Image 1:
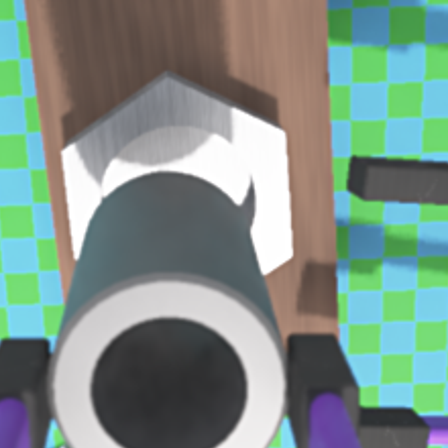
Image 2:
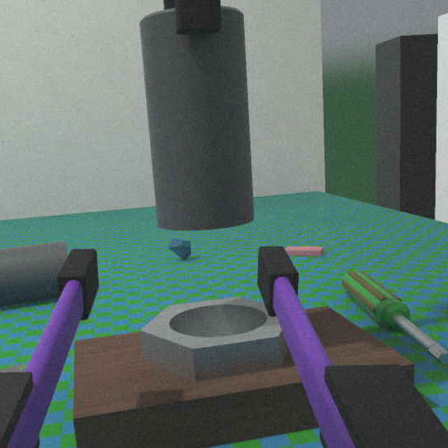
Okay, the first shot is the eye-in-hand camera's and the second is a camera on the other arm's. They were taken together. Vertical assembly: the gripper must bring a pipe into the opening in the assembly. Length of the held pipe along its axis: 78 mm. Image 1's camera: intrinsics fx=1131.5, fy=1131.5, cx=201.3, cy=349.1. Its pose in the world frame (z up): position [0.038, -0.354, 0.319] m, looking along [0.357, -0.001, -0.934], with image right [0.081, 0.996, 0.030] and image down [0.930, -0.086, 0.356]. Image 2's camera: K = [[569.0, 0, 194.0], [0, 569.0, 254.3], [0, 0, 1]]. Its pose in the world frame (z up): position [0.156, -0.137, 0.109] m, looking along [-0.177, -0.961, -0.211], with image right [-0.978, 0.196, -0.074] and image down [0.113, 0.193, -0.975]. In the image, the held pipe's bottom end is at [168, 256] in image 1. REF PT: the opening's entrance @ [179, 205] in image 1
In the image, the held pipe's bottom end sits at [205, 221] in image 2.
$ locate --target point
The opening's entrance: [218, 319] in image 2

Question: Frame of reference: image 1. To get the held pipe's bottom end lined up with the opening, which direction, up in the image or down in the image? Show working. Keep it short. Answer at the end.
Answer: Tip at [168, 256], opening at [179, 205]
Gap along the axis ≈ 40.9 mm
Pushed straight in, it lands at [167, 212]
Its miss has a component of 7.0 px down in the image
Scale that way ≈ 3.78 px/mm
Offset = 7.0 / 3.78 = 1.9 mm
So: Up
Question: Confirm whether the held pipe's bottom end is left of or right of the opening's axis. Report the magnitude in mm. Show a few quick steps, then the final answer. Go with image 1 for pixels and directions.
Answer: Tip at [168, 256], opening at [179, 205]
Gap along the axis ≈ 40.9 mm
Pushed straight in, it lands at [167, 212]
Its miss has a component of 11.2 px left
Scale that way ≈ 3.86 px/mm
Offset = 11.2 / 3.86 = 2.9 mm
So: Left, 2.9 mm
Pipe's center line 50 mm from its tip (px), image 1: [168, 331]
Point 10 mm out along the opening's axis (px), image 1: [179, 214]
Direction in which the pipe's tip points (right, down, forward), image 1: [-0.03, -0.36, 0.93]
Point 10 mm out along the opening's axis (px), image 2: [216, 296]
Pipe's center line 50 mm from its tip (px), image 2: [196, 94]
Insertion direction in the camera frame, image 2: [0.07, 0.97, 0.21]
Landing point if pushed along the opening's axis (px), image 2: [212, 317]
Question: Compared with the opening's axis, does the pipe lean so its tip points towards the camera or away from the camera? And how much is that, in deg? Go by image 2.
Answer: 0°
